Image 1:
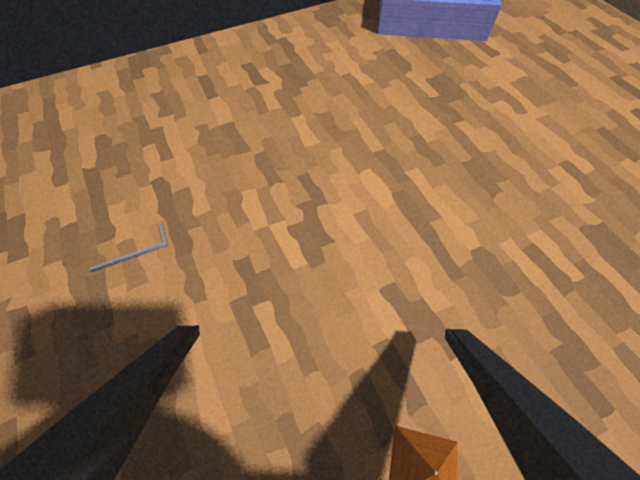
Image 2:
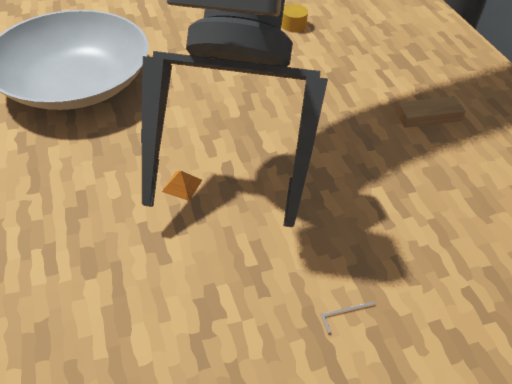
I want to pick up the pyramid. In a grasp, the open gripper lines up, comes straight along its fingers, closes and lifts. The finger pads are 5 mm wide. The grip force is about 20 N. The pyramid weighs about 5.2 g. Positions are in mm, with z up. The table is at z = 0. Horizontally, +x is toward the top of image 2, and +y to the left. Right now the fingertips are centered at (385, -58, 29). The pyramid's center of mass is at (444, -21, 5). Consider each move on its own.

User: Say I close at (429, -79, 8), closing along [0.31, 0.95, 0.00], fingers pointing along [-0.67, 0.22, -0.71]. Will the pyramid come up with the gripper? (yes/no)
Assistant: no

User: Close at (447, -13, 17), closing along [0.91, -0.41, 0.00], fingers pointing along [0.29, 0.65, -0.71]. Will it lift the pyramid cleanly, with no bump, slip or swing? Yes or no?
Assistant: No
